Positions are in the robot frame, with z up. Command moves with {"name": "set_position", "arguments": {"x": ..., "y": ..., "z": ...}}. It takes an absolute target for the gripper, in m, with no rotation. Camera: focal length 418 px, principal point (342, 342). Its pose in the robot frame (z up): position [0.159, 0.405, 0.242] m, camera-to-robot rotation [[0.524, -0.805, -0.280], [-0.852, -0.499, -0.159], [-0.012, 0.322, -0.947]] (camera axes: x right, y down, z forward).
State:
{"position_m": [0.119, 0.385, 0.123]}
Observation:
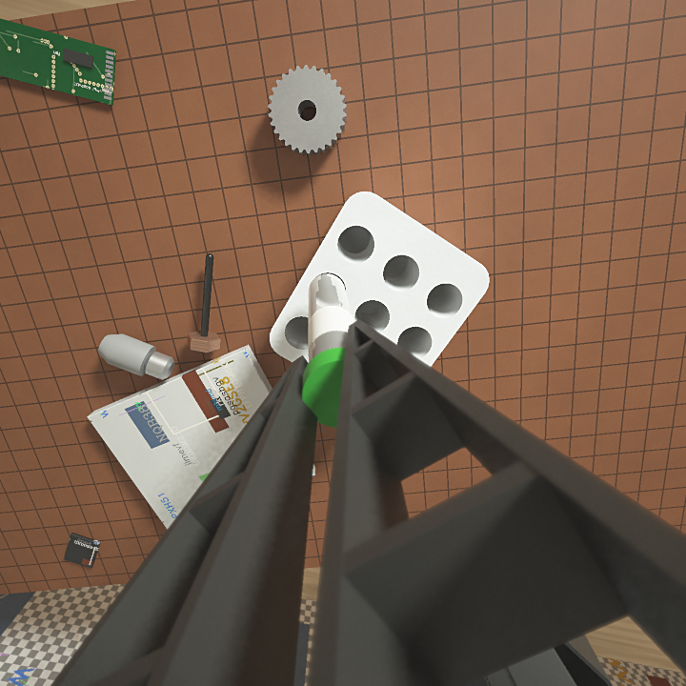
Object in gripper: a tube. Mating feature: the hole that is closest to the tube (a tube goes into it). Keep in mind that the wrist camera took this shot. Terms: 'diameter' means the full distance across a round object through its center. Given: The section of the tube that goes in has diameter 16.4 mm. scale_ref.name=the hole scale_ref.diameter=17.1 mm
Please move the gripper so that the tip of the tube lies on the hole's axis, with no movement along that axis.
{"name": "set_position", "arguments": {"x": 0.117, "y": 0.384, "z": 0.123}}
